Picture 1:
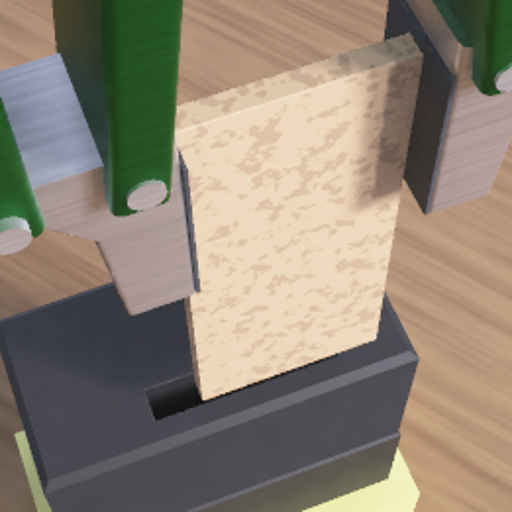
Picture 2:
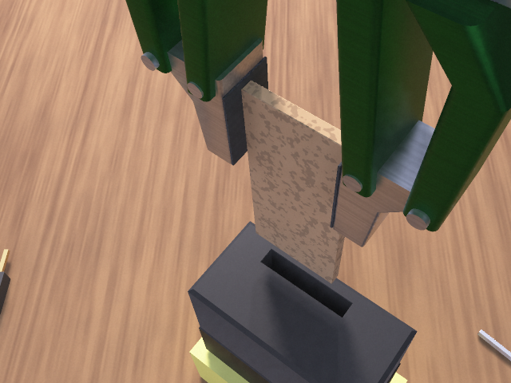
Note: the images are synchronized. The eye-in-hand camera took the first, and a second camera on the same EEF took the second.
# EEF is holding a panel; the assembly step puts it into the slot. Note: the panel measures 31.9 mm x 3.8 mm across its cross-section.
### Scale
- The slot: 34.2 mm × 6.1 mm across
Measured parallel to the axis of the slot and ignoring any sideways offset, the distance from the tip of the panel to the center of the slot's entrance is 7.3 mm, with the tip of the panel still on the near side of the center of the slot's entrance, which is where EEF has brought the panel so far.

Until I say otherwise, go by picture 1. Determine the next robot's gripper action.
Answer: Shift the panel 8 mm to the left and 1 mm away from the viewer. Then slide it straight in.
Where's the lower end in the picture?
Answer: [286, 360]
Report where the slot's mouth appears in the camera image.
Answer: [240, 373]
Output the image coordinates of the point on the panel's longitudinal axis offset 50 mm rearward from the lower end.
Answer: [290, 200]
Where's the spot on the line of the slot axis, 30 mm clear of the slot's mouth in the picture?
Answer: [238, 293]
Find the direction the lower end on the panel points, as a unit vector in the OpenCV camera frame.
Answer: [0.05, 0.53, 0.85]
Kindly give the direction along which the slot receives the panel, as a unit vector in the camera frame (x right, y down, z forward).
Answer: [0.03, 0.51, 0.86]
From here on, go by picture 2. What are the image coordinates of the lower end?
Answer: [295, 253]
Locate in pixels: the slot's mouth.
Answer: [305, 282]
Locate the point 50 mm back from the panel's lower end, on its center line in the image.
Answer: [297, 173]
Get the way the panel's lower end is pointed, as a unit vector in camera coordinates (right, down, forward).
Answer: [0.05, 0.53, 0.85]
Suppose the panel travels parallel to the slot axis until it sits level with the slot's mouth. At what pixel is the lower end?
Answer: [295, 263]
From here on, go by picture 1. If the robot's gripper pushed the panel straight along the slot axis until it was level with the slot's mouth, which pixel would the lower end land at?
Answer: [285, 378]
